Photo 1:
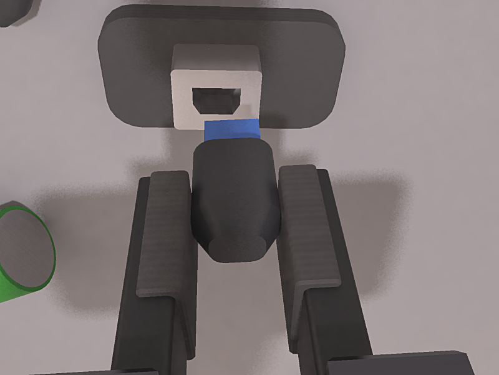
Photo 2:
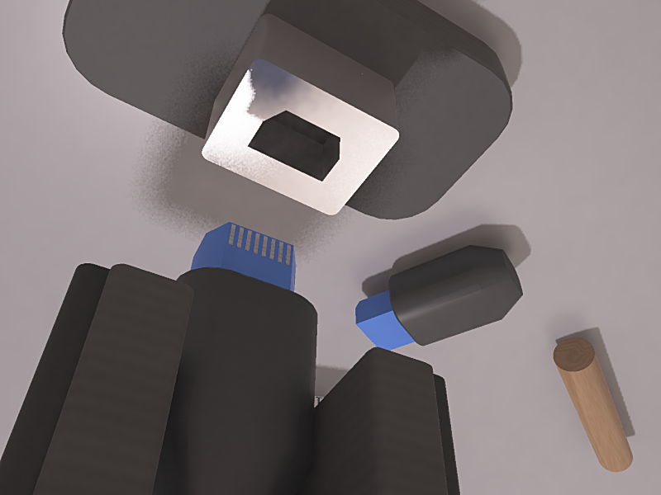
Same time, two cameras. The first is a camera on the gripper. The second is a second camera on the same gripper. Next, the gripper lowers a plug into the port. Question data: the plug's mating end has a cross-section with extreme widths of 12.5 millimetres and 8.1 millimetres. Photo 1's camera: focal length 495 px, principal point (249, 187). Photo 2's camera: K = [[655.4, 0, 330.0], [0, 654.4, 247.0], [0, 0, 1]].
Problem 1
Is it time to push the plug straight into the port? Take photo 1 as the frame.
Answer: No. Roll the plug 4 degrees clockwise, as seen from its tail end. Shift the plug 4 mm to the left and 5 mm further from the camera. Then slide it straight in.
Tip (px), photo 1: (231, 132)
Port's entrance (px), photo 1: (216, 101)
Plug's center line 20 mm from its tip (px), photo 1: (234, 192)
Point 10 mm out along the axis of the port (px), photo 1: (216, 124)
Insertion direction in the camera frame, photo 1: [-0.05, -0.70, 0.71]
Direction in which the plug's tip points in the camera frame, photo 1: [-0.06, -0.70, 0.72]
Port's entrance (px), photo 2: (299, 144)
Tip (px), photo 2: (249, 252)
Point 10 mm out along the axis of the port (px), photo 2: (296, 187)
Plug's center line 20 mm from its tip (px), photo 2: (231, 383)
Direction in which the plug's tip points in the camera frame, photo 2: [0.02, -0.71, 0.71]
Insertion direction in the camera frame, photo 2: [0.01, -0.70, 0.71]
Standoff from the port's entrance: 20 mm
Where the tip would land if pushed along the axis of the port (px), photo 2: (262, 158)
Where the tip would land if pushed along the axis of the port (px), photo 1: (229, 85)
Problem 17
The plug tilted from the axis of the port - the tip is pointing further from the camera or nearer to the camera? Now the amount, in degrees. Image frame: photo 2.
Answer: 0 degrees
